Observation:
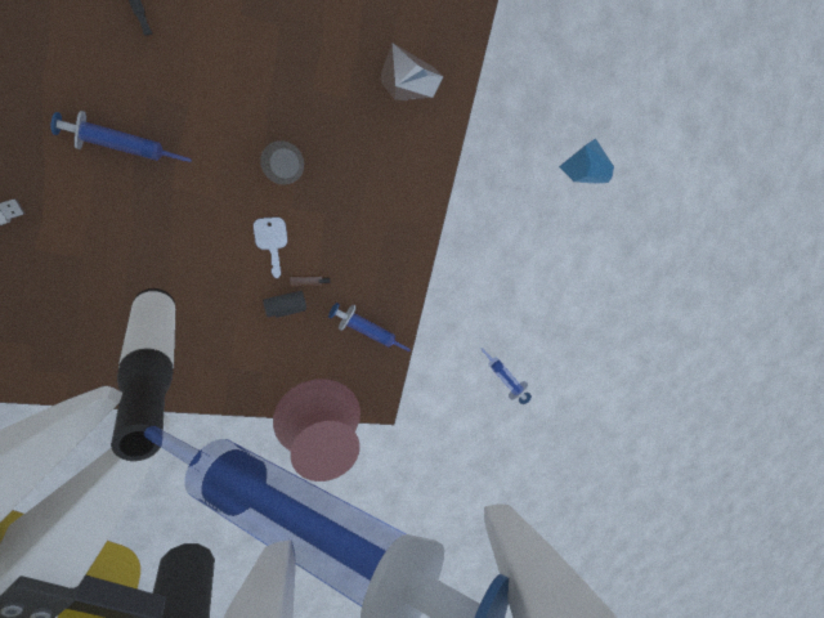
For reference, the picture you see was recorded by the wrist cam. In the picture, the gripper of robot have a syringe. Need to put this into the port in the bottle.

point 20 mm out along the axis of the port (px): [129, 501]

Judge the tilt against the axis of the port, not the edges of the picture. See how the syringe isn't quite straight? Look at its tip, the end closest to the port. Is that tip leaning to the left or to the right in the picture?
Left
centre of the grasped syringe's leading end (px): [150, 432]
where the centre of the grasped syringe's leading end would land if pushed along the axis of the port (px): [151, 429]
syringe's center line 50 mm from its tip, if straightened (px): [134, 615]
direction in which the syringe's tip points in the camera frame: [-0.85, -0.22, 0.48]

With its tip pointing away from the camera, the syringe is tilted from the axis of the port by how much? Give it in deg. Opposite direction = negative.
12

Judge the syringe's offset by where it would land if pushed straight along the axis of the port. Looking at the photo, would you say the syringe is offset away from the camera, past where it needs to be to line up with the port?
No

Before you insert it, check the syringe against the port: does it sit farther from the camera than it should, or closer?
Closer
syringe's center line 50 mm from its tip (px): [297, 517]
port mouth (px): [137, 444]
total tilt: 34°
